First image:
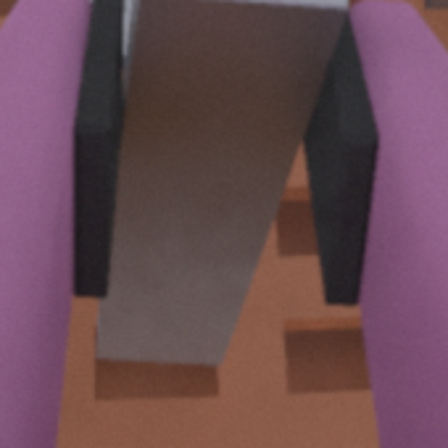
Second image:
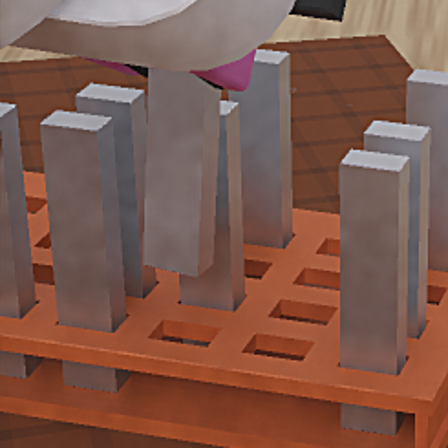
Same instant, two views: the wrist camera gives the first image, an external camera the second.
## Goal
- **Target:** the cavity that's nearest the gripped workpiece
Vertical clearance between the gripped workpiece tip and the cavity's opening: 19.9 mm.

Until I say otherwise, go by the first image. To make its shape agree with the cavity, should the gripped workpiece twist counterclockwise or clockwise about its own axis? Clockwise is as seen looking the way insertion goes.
Counterclockwise
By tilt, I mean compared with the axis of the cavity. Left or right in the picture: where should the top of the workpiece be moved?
Left
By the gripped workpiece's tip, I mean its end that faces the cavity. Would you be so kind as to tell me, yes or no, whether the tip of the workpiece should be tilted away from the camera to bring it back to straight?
Yes
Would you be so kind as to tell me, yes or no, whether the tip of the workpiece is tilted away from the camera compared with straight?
No
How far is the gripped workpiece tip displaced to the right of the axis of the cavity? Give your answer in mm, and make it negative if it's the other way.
0
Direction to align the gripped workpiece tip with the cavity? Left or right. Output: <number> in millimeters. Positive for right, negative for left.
0
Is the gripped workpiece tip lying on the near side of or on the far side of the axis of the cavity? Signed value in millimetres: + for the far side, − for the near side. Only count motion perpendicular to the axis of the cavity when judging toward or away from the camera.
-2
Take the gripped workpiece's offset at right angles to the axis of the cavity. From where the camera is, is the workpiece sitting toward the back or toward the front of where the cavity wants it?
front
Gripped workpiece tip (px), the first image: [159, 326]
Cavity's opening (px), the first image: [155, 360]
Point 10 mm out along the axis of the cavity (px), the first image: [157, 337]
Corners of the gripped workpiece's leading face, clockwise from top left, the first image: [99, 288], [222, 295], [221, 365], [95, 358]
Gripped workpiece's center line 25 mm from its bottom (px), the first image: [180, 234]
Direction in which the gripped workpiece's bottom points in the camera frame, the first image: [-0.10, 0.51, 0.85]
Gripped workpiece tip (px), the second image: [178, 264]
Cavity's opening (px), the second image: [184, 333]
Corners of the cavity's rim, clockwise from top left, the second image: [163, 319], [222, 328], [207, 347], [147, 338]
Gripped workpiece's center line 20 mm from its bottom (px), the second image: [181, 188]
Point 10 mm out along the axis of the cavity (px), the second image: [183, 297]
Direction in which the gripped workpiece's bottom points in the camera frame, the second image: [-0.14, 0.90, 0.42]
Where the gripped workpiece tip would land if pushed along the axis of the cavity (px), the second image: [182, 336]
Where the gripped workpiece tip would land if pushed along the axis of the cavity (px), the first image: [157, 375]
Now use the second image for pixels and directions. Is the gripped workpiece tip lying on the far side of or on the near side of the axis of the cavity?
Near side
